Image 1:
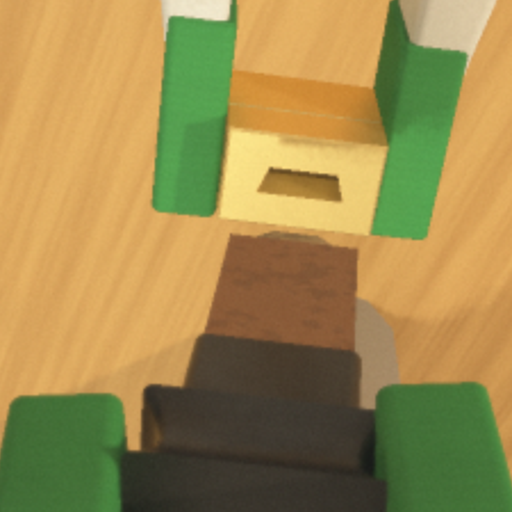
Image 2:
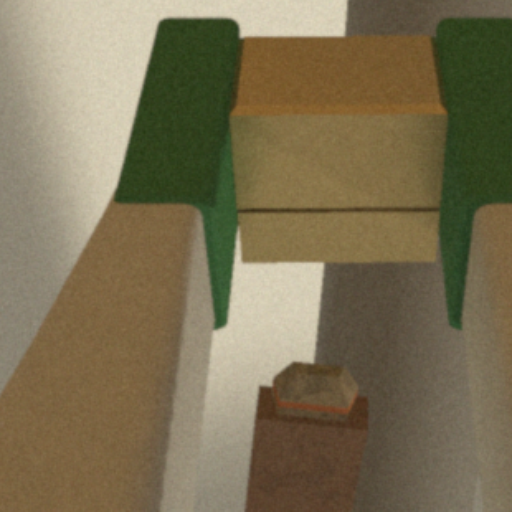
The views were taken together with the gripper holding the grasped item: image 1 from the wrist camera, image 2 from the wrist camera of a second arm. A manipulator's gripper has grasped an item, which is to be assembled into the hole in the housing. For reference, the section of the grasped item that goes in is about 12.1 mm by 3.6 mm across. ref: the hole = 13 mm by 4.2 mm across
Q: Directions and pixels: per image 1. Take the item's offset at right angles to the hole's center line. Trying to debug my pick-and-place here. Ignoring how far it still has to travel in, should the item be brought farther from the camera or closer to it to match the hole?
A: Farther
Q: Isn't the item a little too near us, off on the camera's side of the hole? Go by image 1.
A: Yes
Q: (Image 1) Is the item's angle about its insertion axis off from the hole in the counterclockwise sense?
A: Yes.
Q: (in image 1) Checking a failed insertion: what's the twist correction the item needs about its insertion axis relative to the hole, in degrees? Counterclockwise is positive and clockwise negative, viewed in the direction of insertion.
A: -3°
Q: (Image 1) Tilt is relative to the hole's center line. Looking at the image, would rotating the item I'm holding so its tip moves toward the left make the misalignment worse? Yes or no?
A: No
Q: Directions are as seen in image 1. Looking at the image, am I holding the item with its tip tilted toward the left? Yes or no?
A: No
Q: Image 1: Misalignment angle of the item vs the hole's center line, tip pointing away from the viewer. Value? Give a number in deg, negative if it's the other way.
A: 7
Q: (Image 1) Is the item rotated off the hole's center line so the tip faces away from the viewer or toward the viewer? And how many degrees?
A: Away, 7°
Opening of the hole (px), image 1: [301, 184]
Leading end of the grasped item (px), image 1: [295, 241]
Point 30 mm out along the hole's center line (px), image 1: [313, 284]
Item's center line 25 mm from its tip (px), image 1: [283, 320]
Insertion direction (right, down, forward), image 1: [-0.04, -0.60, 0.80]
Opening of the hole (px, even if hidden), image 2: [338, 221]
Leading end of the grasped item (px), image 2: [318, 369]
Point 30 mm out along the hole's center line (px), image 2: [338, 369]
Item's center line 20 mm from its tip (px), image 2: [304, 463]
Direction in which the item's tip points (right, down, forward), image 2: [0.12, -0.86, -0.50]
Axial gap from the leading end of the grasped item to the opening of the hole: 25.3 mm
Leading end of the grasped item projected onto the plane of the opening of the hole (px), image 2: [316, 241]
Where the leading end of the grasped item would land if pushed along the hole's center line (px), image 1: [286, 160]
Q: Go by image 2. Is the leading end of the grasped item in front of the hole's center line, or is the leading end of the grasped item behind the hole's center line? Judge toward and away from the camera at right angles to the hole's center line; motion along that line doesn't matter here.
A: In front
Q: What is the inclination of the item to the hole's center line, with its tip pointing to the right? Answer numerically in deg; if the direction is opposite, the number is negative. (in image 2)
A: 7
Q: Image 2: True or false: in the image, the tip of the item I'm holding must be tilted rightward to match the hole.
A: False
